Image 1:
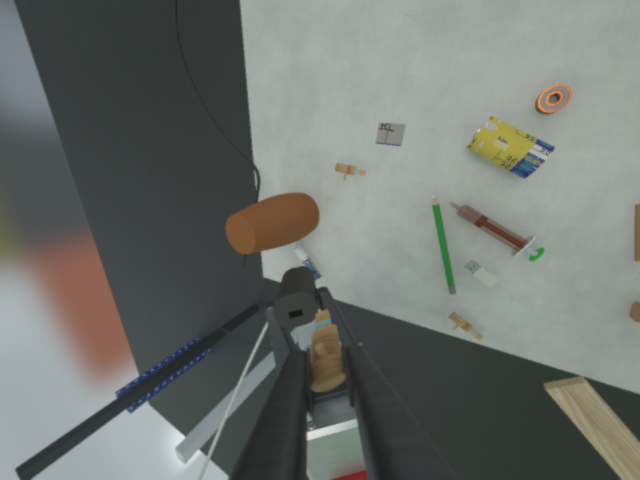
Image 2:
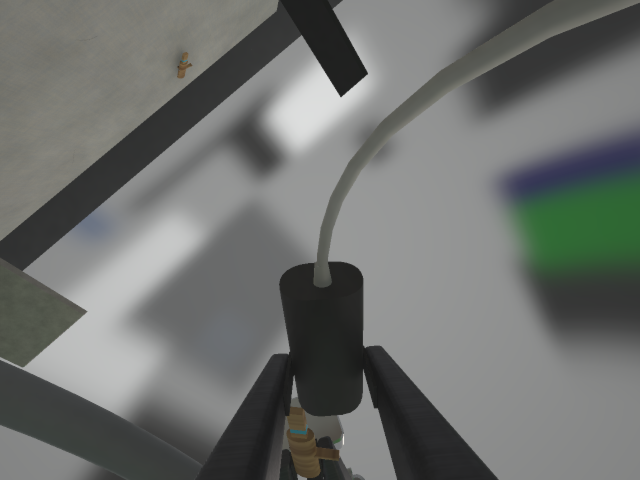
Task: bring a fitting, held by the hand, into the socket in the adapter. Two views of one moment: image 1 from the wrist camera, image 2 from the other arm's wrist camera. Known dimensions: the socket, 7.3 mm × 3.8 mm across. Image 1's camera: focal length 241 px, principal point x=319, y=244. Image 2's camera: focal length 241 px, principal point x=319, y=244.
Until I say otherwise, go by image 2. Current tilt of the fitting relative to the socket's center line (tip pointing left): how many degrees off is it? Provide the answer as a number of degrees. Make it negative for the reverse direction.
1
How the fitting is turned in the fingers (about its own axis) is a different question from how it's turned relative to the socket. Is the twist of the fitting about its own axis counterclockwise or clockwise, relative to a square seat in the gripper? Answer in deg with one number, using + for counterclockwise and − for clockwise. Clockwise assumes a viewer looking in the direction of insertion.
21
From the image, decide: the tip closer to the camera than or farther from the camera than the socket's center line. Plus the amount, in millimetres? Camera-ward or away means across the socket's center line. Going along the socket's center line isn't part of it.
Farther, 2.9 mm
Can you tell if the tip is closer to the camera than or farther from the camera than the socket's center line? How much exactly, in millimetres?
Farther, 2.9 mm
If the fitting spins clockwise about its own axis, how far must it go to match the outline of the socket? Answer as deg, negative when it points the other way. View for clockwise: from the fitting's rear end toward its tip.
11
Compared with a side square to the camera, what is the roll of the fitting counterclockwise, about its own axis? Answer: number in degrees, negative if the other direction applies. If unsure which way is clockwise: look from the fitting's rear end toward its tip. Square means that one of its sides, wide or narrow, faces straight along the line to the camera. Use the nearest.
26
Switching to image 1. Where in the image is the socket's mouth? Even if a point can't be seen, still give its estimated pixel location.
x=295, y=314
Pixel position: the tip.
x=322, y=313
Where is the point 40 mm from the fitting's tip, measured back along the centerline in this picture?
x=327, y=374
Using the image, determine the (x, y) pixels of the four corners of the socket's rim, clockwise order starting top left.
x=288, y=312, x=301, y=309, x=303, y=315, x=290, y=319
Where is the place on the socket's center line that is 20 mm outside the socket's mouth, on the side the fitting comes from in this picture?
x=293, y=335
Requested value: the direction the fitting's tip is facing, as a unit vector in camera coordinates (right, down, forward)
[-0.03, -0.22, 0.98]
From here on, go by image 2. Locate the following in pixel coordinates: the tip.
x=295, y=410
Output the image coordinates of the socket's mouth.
x=331, y=394
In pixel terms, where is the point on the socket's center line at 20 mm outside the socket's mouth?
x=333, y=426
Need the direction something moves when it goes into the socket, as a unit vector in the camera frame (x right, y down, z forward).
[-0.07, -0.90, -0.42]
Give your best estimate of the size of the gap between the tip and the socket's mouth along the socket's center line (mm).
10.0 mm
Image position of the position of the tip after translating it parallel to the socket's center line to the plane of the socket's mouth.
x=292, y=394
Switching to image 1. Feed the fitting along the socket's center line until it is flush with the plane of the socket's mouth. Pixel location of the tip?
x=321, y=304
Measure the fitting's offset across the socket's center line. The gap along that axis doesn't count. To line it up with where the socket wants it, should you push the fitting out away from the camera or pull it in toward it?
Push out
